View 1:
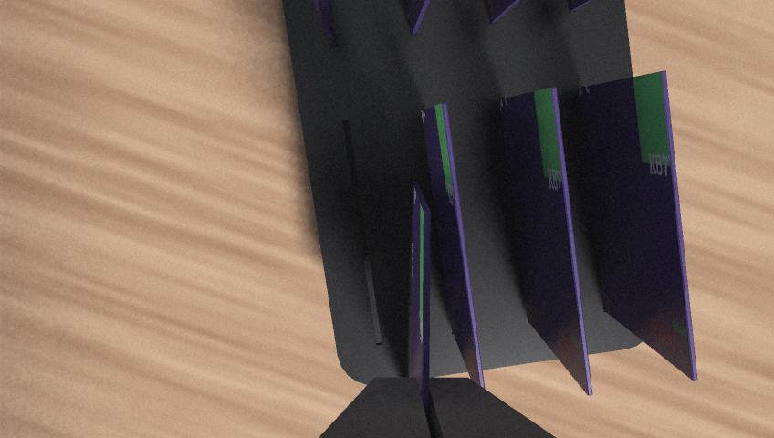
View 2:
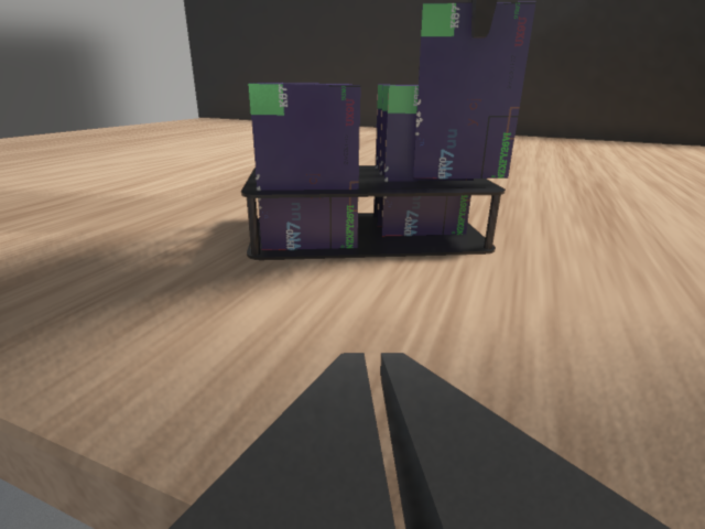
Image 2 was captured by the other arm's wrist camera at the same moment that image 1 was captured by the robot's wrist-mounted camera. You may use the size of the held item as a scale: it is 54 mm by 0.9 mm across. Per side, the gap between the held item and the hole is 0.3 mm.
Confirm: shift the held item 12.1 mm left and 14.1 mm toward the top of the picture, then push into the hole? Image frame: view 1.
Not yet. Roll the held item 8° counterclockwise, as seen from its rear end. Then make that move, and guide it straight in.

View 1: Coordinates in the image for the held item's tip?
[413, 295]

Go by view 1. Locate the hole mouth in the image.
[362, 234]

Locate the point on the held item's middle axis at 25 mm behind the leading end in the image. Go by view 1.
[415, 318]

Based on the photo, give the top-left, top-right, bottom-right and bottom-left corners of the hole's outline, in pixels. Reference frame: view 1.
[343, 124], [349, 123], [381, 340], [375, 341]

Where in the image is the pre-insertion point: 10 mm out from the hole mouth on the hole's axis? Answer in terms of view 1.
[361, 240]

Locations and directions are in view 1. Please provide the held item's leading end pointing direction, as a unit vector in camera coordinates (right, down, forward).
[0.02, -0.09, 1.00]

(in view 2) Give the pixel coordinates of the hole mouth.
[438, 188]

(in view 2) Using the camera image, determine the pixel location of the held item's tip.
[460, 178]

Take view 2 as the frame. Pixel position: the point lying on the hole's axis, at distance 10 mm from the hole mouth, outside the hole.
[440, 169]

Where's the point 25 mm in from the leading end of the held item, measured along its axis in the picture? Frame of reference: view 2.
[465, 133]

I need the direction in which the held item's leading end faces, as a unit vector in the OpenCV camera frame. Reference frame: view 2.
[0.01, 0.90, 0.44]

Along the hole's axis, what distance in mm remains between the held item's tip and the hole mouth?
3.1 mm

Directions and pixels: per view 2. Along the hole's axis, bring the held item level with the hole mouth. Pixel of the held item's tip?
[459, 183]

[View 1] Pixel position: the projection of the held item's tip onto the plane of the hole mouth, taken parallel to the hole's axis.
[413, 292]

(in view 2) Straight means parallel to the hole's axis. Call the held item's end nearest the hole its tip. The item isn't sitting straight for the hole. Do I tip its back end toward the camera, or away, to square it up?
Away

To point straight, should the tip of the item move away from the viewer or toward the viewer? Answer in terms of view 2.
toward
